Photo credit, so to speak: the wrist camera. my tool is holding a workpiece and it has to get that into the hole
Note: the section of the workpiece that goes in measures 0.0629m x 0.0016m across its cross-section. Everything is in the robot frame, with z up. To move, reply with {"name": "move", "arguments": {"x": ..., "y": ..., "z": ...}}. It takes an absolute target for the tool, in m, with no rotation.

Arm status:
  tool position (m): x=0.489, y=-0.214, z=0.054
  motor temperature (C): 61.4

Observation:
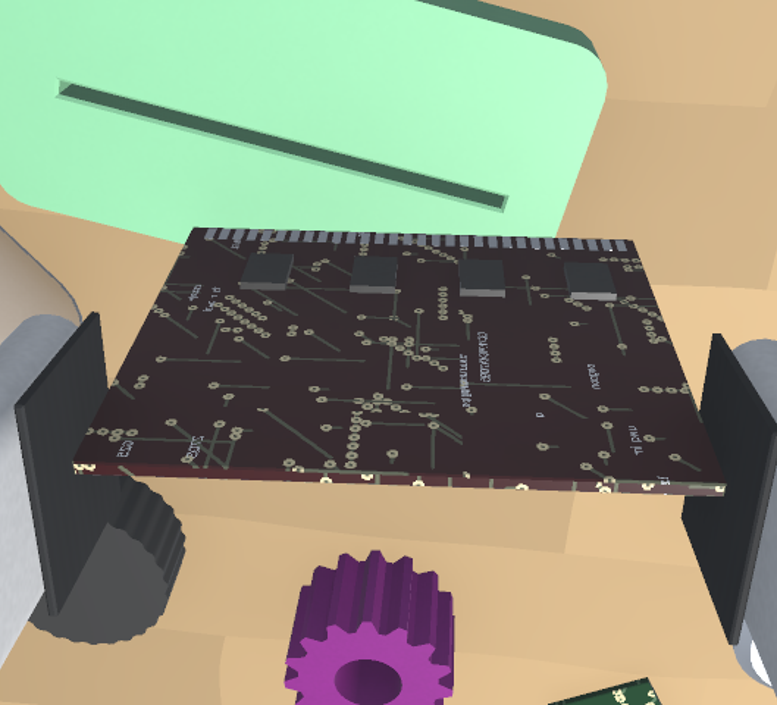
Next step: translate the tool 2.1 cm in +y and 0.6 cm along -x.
{"name": "move", "arguments": {"x": 0.483, "y": -0.193, "z": 0.054}}
